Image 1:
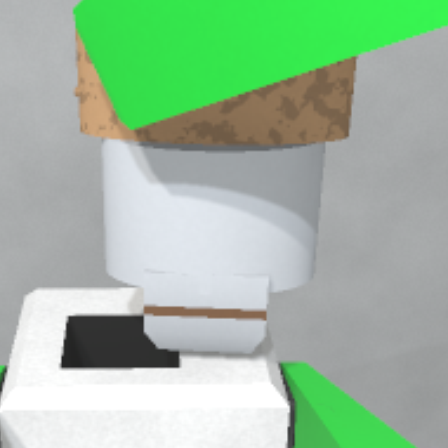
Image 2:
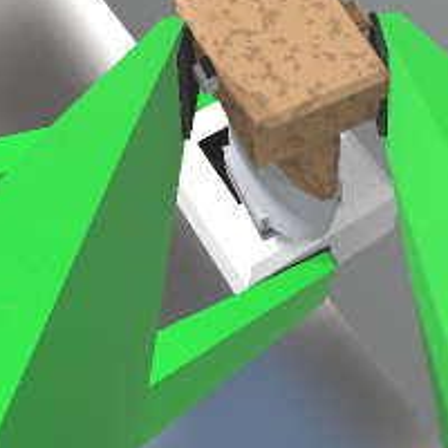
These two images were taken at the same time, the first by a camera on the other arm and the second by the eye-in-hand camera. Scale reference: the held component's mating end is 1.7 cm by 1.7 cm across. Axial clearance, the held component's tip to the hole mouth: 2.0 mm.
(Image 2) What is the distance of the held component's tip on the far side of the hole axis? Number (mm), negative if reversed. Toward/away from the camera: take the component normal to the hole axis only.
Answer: -11.7
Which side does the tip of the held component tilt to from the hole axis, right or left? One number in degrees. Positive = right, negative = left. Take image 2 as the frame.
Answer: 0
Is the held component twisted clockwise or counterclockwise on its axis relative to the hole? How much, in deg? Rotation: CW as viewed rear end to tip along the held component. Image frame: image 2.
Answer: clockwise, 7°
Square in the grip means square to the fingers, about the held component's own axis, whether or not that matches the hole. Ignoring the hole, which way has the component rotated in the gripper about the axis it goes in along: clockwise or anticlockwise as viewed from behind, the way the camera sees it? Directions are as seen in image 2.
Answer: anticlockwise
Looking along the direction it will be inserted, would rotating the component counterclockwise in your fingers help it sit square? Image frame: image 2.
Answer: No
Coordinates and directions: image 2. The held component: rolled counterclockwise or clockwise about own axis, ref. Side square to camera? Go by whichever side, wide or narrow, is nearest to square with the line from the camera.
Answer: counterclockwise
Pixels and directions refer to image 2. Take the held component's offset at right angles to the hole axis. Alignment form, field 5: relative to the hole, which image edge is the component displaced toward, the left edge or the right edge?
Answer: Right edge
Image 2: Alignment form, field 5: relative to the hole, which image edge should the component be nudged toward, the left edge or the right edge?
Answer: Left edge
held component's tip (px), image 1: (207, 330)
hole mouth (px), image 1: (121, 340)
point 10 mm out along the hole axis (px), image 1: (119, 280)
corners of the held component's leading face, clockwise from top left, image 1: (167, 308), (252, 312), (250, 353), (158, 349)
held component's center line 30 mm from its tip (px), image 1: (212, 131)
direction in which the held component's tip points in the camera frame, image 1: [0.01, 0.87, 0.50]
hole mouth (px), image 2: (252, 152)
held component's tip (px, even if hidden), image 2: (282, 196)
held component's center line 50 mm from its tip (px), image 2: (279, 45)
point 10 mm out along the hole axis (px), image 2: (250, 127)
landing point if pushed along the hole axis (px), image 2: (283, 201)
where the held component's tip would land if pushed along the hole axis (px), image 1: (206, 341)
